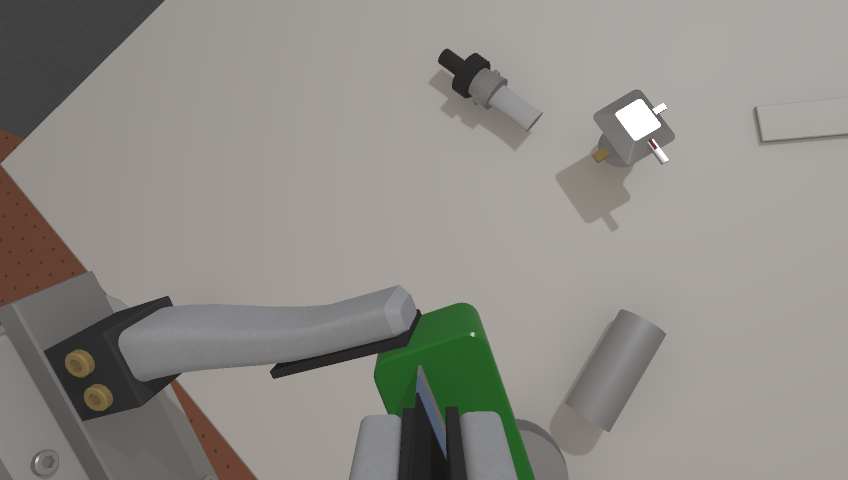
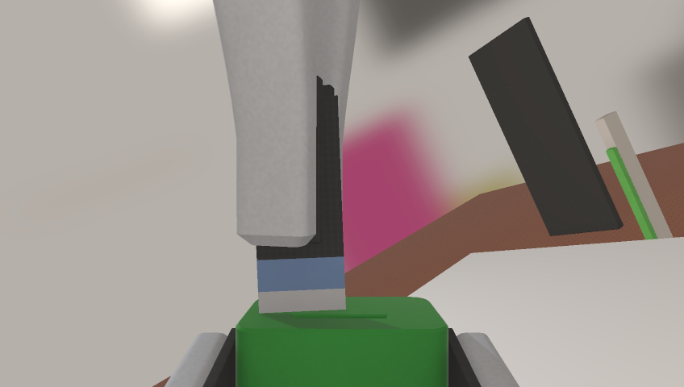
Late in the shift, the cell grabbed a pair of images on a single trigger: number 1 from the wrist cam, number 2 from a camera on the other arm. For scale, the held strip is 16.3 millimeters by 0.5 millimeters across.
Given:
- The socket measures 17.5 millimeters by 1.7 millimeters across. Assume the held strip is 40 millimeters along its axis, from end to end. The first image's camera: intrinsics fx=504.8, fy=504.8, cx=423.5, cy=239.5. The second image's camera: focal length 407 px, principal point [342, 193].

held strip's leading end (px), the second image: [302, 310]
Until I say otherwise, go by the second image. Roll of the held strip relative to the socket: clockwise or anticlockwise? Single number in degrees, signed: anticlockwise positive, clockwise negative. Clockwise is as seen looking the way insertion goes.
1
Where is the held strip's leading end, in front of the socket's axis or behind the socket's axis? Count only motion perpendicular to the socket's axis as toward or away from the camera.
behind
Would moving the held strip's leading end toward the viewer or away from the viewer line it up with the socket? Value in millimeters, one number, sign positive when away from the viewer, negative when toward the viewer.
-2.1
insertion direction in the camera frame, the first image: [0.00, -0.21, 0.98]
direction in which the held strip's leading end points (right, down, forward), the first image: [0.03, -0.18, 0.98]
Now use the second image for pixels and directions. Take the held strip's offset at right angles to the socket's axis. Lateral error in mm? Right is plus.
-6.9 mm
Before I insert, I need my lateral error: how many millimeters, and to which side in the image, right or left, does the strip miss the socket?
6.9 mm, left
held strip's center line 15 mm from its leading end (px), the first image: [435, 455]
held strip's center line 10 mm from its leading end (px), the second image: [300, 258]
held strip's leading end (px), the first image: [435, 405]
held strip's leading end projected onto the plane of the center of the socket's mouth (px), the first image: [435, 404]
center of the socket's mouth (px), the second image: [339, 316]
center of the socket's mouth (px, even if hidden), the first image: [439, 439]
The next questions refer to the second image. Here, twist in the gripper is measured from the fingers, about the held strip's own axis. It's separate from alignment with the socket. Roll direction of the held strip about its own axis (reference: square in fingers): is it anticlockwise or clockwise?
anticlockwise
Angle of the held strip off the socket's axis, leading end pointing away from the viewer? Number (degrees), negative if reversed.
1
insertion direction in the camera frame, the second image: [0.00, 1.00, 0.01]
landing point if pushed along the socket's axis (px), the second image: [302, 313]
